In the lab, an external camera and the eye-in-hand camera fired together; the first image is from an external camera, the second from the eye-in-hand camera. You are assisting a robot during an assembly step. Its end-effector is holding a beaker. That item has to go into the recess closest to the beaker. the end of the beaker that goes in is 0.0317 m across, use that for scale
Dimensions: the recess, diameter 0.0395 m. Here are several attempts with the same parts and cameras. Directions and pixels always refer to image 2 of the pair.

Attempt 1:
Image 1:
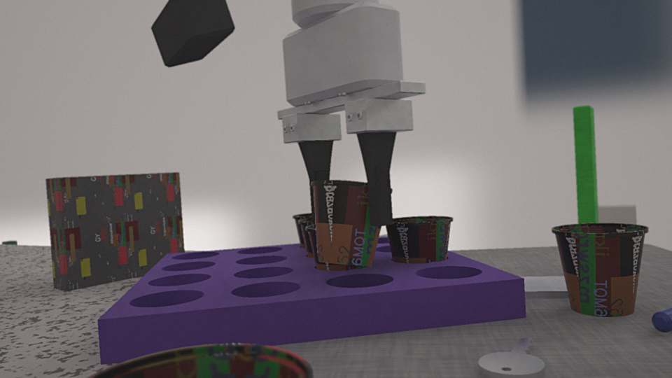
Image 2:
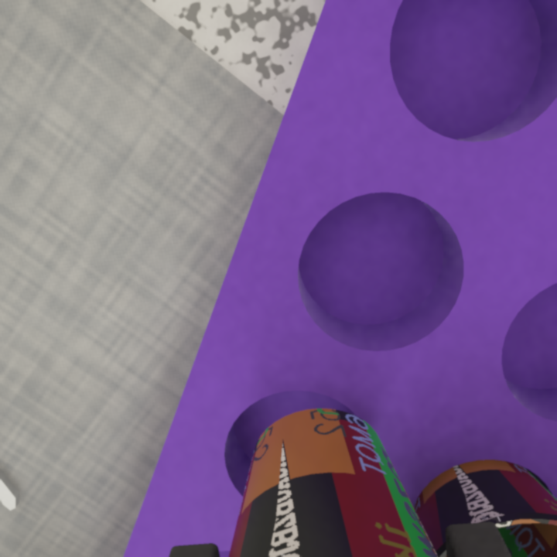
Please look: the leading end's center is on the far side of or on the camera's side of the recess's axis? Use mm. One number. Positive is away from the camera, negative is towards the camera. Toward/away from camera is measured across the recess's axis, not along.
-6.4
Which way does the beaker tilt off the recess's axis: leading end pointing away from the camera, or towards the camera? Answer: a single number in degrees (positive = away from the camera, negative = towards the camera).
-12
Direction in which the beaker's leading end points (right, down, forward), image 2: [-0.02, -0.47, 0.88]

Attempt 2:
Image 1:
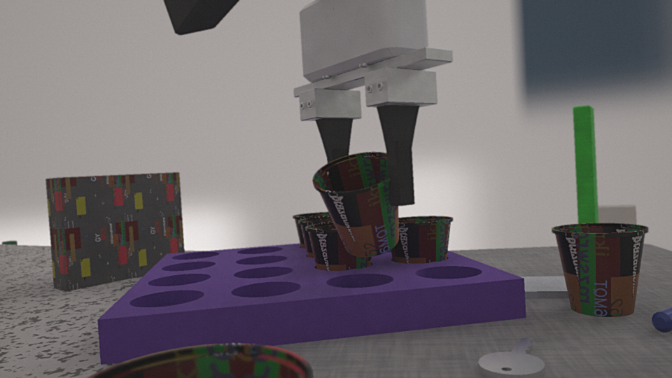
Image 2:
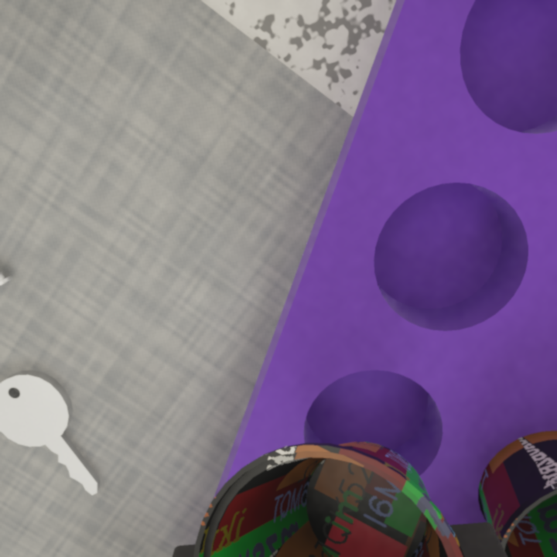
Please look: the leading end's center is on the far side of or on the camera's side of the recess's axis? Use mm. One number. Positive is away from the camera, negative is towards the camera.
5.7
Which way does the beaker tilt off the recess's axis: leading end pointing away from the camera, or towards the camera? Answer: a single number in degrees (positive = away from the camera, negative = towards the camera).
23
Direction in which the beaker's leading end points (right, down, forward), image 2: [0.31, 0.09, 0.95]

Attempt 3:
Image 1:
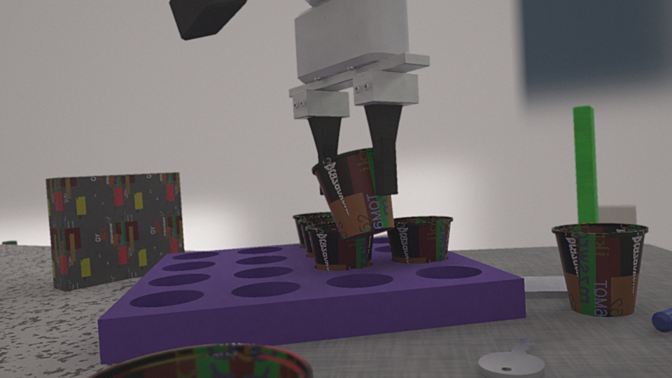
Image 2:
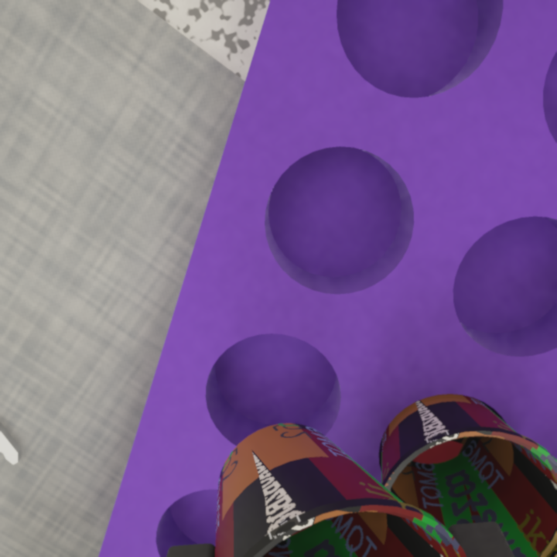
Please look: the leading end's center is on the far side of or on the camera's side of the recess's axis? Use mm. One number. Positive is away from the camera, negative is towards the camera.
9.6
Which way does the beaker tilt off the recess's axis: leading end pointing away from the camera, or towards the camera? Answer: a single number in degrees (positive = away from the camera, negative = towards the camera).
4
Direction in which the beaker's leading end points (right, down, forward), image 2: [-0.24, -0.20, 0.95]

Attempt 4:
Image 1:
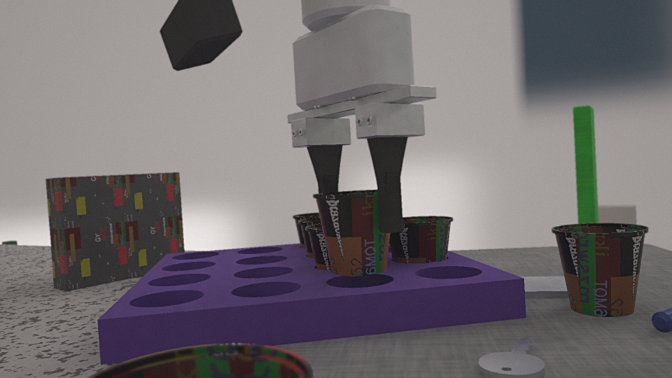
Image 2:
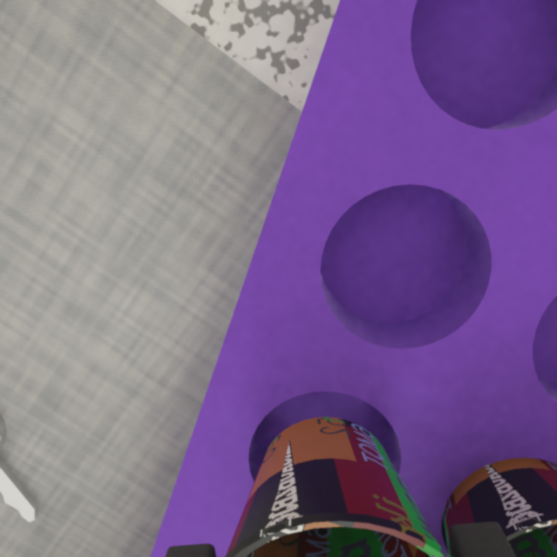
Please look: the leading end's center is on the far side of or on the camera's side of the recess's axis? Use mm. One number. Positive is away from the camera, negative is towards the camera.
0.0
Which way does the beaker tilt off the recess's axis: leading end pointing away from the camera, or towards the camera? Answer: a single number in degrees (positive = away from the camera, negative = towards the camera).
0
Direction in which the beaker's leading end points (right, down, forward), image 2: [0.04, -0.27, 0.96]

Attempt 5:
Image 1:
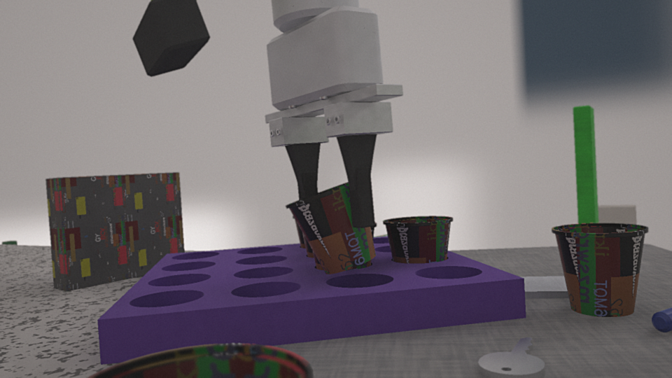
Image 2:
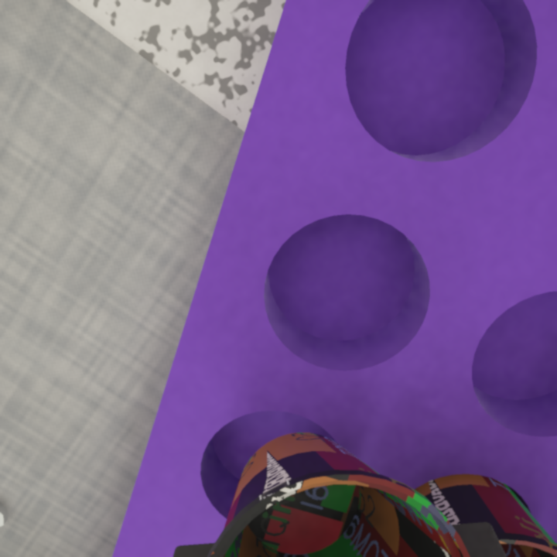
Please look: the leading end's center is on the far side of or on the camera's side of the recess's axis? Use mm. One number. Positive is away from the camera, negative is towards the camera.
-1.6
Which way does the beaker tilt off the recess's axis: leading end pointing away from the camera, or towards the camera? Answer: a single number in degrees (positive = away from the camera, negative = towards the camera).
15
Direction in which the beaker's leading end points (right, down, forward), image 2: [-0.10, -0.05, 0.99]
